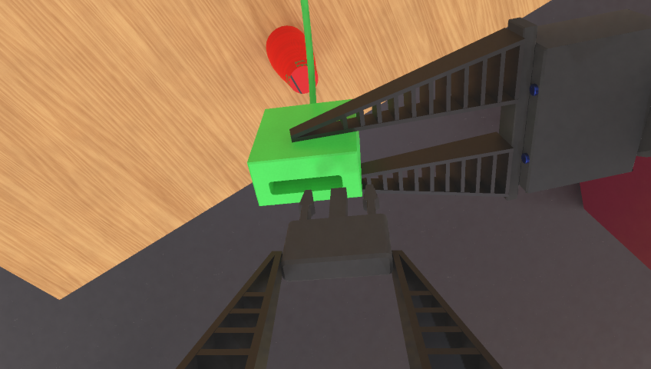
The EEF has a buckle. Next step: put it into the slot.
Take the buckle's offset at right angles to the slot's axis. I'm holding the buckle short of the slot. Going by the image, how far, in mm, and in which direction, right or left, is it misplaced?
14 mm, right
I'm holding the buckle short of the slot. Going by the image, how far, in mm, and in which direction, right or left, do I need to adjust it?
14 mm, left
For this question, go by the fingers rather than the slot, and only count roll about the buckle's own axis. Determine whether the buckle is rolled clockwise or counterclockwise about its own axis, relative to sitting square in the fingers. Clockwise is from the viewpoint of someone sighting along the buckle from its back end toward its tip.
Counterclockwise
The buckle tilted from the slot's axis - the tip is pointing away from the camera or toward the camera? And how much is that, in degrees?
Away, 6 degrees
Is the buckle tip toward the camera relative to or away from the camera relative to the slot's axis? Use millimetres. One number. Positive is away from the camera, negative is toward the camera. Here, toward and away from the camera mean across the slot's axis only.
-8
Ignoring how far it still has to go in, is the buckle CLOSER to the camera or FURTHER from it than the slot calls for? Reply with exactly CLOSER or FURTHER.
CLOSER
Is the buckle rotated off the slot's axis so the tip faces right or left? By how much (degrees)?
Right, 1 degree
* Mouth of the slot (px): (305, 185)
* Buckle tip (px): (339, 193)
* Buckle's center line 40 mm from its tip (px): (336, 257)
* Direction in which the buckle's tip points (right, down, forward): [0.04, -0.48, 0.88]
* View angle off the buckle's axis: 30 degrees
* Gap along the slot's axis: 14 mm
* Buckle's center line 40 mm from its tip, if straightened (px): (337, 267)
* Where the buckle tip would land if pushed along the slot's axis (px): (339, 172)
